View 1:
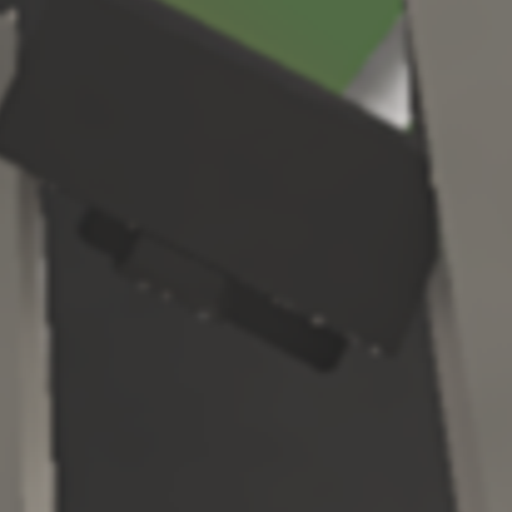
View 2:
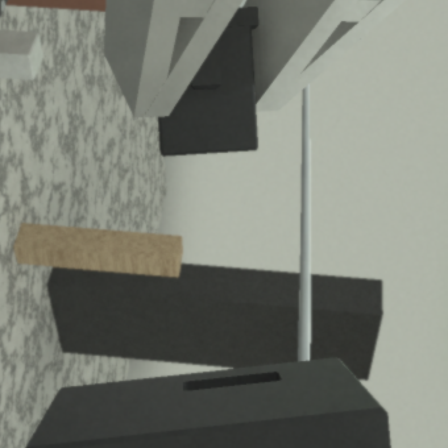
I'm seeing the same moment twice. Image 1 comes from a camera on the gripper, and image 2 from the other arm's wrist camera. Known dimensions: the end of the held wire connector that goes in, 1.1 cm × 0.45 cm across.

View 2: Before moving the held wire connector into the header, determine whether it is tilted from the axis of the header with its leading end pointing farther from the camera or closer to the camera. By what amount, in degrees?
Farther, 2°
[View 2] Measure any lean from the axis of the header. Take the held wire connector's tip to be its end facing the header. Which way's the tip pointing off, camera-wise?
Away from the camera.
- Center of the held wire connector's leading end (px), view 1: (221, 188)
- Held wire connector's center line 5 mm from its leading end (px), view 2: (205, 109)
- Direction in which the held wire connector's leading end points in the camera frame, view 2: [0.06, 0.99, 0.10]
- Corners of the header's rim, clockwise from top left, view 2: (182, 381), (277, 371), (282, 380), (183, 391)
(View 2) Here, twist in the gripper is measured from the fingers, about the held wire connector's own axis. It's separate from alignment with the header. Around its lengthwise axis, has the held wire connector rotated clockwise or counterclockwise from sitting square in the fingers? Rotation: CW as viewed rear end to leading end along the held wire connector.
Clockwise
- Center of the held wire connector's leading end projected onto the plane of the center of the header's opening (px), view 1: (227, 250)
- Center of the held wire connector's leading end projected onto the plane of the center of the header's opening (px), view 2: (231, 381)
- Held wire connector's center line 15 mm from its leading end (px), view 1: (224, 164)
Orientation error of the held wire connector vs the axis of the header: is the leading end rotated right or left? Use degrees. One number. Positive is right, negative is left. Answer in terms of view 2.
-2
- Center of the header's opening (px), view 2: (231, 381)
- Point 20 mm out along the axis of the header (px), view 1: (224, 202)
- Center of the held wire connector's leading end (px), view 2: (208, 153)
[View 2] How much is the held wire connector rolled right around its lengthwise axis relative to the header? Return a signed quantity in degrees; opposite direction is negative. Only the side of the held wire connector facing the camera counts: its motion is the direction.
2
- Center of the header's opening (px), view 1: (229, 247)
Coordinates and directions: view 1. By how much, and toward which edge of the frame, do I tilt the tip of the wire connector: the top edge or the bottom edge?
3° toward the bottom edge
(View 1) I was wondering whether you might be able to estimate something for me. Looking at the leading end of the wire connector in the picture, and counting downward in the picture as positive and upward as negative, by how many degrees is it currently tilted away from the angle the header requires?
-3°
